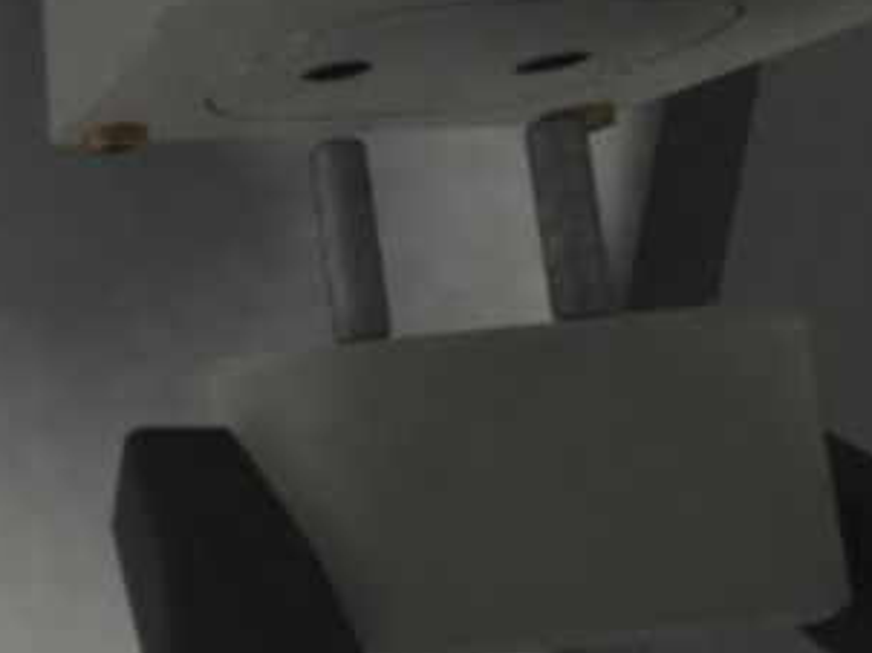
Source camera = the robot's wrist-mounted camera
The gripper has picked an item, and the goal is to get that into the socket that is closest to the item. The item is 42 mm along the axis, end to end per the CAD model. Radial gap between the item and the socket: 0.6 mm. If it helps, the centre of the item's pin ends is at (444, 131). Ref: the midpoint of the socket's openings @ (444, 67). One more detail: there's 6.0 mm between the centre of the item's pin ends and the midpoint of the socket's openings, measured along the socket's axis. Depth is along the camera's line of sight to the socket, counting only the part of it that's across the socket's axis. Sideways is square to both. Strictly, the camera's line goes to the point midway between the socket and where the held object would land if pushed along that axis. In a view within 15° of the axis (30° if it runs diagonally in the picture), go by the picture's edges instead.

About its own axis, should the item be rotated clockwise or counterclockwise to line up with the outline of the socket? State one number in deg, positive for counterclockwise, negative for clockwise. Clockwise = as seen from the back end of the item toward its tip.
0
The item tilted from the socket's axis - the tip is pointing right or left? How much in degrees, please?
3 degrees left
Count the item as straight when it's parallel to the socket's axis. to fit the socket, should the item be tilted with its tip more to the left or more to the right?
right
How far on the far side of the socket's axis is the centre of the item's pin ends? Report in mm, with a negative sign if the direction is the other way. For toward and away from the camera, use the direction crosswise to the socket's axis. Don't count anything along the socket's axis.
-1.9
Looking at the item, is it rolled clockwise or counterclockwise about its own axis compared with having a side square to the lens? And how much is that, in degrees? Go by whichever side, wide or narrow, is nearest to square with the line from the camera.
33 degrees clockwise
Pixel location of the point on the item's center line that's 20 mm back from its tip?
(478, 360)
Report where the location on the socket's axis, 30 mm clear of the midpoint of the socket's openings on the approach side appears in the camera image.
(471, 407)
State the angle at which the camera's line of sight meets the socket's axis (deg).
75
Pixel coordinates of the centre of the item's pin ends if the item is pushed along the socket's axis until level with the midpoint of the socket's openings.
(439, 62)
